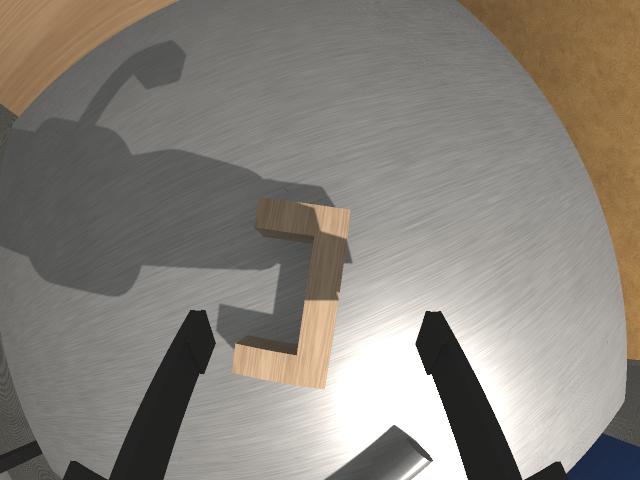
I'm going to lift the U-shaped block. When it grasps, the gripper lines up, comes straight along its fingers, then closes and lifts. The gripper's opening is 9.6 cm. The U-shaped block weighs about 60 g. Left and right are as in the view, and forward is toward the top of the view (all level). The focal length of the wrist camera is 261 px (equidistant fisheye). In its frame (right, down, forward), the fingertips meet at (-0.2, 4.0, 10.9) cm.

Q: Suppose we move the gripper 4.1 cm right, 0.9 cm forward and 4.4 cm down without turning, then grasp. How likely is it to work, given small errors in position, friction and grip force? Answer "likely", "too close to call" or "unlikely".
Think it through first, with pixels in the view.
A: Open fingertips: (303, 304) and (450, 299)
Their height above the table: 1.9 cm
Way in: a finger hits the U-shaped block at (302, 337).
Answer: unlikely
